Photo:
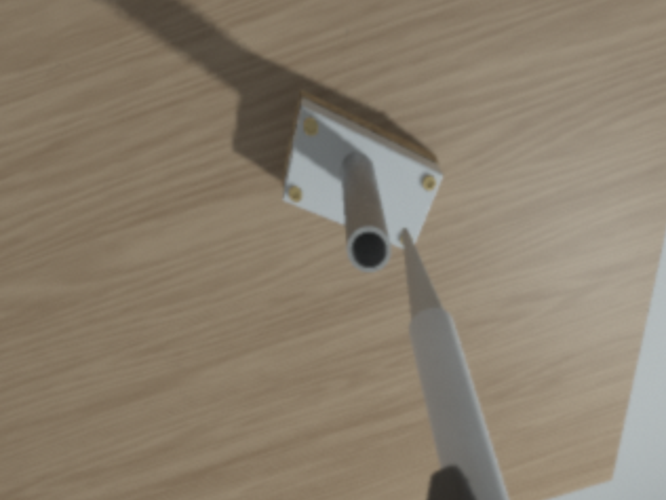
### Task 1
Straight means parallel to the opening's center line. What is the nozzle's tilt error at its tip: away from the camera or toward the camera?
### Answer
The tip is off by 8.9° toward the camera.
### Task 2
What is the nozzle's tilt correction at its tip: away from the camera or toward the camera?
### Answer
The tip needs 8.9° away from the camera.
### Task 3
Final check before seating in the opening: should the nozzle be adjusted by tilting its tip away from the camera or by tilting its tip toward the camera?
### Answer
It should be adjusted by tilting its tip 8.9° away from the camera.
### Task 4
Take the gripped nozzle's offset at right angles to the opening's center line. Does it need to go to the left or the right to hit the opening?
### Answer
left
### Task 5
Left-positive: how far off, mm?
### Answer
-14 mm
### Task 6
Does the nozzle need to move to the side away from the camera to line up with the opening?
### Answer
Yes
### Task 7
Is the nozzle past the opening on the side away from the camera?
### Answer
No
